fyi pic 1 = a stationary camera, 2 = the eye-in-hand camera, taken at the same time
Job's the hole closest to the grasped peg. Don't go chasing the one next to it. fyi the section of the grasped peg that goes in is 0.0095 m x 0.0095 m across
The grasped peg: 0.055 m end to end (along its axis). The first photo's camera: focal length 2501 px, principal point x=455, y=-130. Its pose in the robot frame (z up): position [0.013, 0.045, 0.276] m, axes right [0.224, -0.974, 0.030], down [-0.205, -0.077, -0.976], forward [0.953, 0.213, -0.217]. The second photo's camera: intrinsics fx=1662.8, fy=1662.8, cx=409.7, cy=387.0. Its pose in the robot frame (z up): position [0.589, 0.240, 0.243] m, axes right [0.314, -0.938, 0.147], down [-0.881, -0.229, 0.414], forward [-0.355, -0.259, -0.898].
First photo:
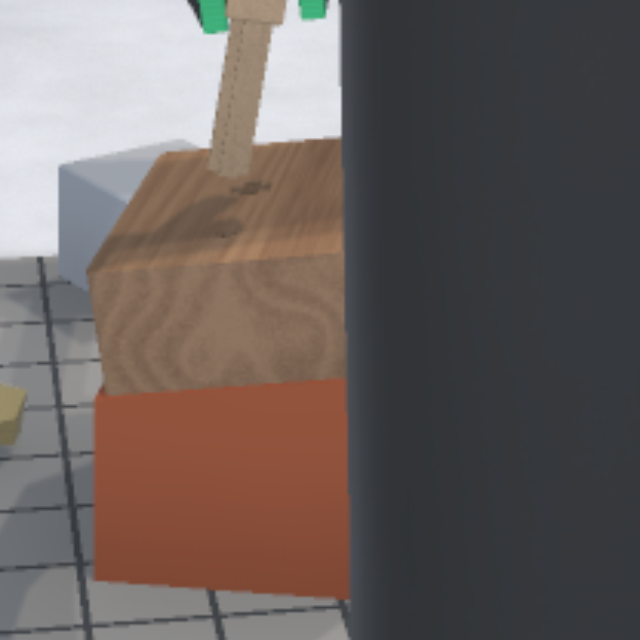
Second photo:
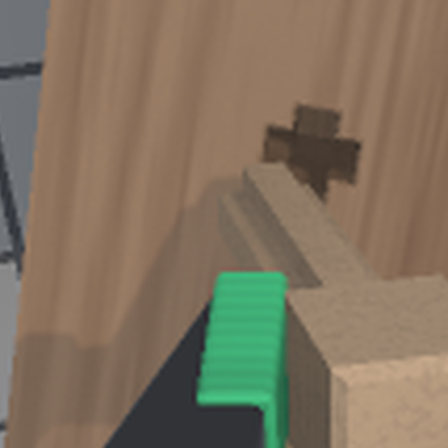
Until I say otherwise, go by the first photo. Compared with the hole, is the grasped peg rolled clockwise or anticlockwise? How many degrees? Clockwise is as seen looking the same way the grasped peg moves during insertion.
11 degrees anticlockwise
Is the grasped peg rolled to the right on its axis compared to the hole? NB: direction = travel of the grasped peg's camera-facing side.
Yes
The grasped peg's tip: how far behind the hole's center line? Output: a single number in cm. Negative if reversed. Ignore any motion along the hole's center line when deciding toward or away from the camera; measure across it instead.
-0.36
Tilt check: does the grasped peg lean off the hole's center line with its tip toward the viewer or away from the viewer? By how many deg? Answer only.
3 degrees away
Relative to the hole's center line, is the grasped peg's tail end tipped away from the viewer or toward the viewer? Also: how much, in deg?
3 degrees toward
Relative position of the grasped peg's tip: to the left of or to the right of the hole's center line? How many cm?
0.46 cm left
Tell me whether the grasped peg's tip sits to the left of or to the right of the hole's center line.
Left
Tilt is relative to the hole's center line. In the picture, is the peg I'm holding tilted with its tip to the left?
Yes
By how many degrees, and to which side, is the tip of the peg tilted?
17° to the left
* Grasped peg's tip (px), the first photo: x=227, y=169
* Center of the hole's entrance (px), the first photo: x=250, y=187
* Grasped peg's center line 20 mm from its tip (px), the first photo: x=241, y=88
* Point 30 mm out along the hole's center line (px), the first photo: x=232, y=64
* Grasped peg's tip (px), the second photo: x=263, y=208
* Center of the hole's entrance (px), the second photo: x=310, y=156
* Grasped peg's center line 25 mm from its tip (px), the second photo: x=323, y=297
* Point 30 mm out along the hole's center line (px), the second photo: x=291, y=246
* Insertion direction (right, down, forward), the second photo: [0.00, -0.39, 0.92]
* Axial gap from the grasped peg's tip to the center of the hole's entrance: 0.62 cm
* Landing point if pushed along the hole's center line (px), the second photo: x=268, y=190
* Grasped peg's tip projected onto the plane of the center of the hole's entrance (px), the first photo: x=231, y=195
